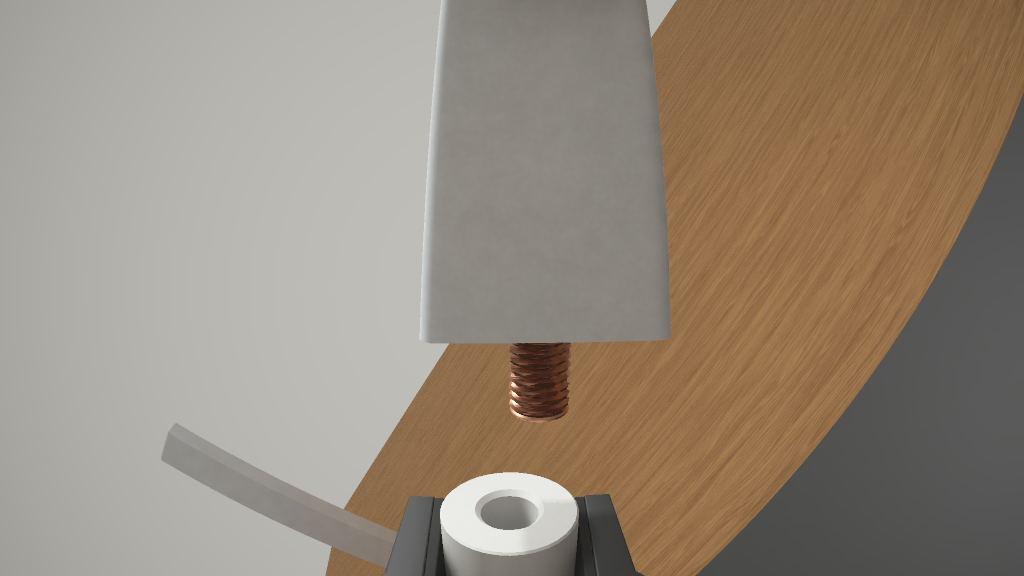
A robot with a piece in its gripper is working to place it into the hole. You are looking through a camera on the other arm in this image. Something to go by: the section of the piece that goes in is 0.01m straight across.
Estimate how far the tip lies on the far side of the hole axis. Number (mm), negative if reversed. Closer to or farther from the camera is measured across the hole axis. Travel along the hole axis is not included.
-4.1
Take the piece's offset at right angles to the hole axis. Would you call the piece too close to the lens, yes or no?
Yes
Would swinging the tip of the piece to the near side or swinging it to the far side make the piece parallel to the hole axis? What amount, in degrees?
Far side, 0.1 deg
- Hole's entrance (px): (509, 508)
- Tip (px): (539, 409)
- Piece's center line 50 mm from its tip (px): (540, 92)
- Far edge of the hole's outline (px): (510, 492)
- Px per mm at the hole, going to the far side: 3.1
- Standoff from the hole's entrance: 23.7 mm
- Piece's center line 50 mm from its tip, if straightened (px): (540, 92)
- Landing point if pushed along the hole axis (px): (537, 521)
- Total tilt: 0.1 deg
